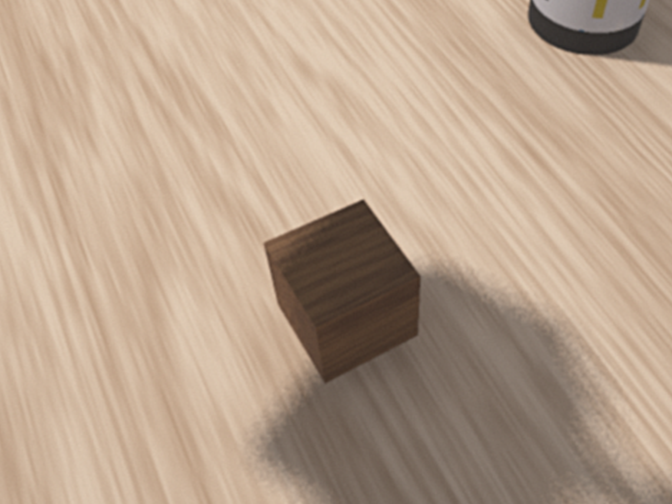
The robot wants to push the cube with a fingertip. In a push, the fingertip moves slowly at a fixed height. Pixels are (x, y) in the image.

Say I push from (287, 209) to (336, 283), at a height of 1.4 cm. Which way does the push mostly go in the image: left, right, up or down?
down

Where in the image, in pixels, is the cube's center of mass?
(344, 291)

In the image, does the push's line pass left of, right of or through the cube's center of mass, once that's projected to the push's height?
Through it

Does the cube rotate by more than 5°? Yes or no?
No
